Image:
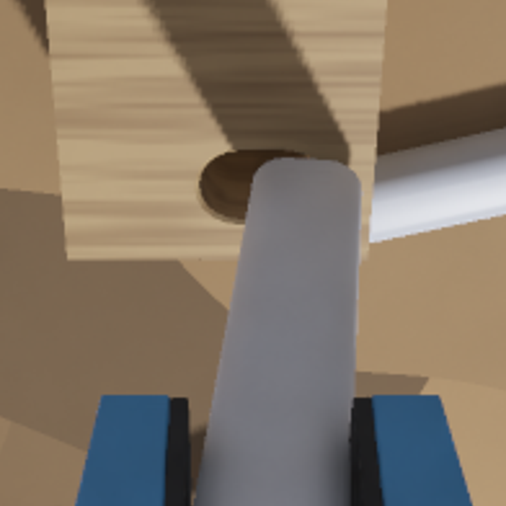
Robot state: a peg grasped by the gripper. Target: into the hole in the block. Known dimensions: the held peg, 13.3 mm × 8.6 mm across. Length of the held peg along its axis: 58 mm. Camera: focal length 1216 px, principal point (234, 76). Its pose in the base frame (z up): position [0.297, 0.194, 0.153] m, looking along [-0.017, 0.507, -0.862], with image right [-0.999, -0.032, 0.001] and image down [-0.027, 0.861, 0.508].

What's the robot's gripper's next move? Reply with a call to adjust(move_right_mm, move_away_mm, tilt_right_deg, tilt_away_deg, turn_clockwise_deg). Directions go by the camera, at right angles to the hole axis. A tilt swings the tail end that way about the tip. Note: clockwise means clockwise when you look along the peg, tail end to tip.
adjust(-5.6, 1.1, 6, 3, 0)
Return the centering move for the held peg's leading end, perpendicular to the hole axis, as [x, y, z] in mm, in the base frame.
[5.5, 1.7, 0.0]
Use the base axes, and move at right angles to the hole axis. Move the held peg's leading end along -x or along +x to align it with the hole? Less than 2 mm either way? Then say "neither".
+x
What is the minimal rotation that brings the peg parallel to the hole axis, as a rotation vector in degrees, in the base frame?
[-2, -7, 0]
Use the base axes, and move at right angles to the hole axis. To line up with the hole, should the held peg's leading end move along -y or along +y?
+y
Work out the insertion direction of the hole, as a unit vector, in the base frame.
[0.00, 0.00, -1.00]
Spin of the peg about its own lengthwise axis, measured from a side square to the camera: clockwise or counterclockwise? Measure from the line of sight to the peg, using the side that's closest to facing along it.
Counterclockwise
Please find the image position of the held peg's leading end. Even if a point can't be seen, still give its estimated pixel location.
(306, 189)
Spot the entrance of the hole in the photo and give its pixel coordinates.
(260, 187)
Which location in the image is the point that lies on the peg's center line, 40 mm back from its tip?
(280, 426)
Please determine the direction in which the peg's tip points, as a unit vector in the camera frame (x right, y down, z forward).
[0.11, -0.46, 0.88]
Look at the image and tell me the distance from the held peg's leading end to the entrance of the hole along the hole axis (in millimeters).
2.5 mm
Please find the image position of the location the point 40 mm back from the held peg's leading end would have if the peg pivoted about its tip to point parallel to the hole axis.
(329, 443)
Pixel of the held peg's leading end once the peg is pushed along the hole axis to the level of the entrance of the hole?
(305, 177)
